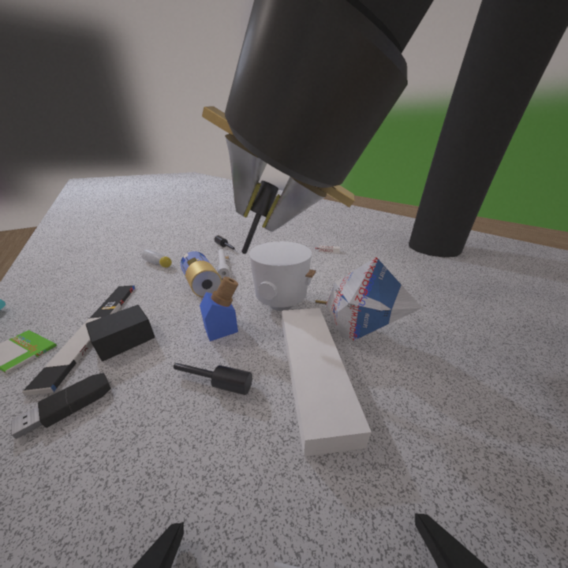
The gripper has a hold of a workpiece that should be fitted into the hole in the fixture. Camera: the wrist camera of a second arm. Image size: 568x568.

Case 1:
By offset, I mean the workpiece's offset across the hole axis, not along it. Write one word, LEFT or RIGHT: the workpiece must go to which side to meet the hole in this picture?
RIGHT
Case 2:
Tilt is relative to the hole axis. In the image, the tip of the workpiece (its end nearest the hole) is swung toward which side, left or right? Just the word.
right
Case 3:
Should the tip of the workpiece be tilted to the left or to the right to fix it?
The tip should be tilted to the left.
